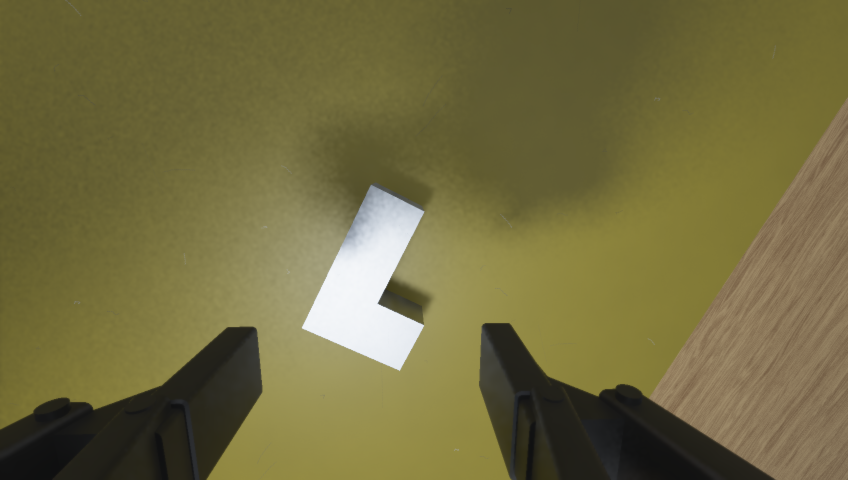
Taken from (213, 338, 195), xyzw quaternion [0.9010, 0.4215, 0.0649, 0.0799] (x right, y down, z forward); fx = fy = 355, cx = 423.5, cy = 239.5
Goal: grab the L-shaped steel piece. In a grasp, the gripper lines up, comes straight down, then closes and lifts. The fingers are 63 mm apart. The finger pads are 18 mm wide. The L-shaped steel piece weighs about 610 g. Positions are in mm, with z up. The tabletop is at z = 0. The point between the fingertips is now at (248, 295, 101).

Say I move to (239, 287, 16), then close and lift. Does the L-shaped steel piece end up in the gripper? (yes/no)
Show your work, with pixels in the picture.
Open fingertips: (301, 270) and (423, 269)
Their height above the table: 16 mm
Way in: clear.
The fingers overlap it by 10 mm from their tips.
Width at the pads: 40 mm
Once gripped, the pads press on it head-on.
Weight: about 610 g
Center of mass: (371, 280), 8 mm horizontally from the middle of where it's gripped
The pads can hold that.
Answer: yes

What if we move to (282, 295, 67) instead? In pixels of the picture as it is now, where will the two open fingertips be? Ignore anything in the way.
(356, 372) and (513, 369)

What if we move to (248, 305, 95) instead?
(291, 331) and (499, 328)

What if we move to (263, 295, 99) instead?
(297, 390) and (507, 385)

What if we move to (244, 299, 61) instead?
(300, 292) and (460, 291)

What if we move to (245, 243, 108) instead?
(104, 478) and (334, 470)

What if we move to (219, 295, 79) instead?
(224, 264) and (414, 263)

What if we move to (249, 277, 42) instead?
(283, 317) and (423, 315)

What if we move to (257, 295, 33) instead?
(330, 297) and (462, 295)
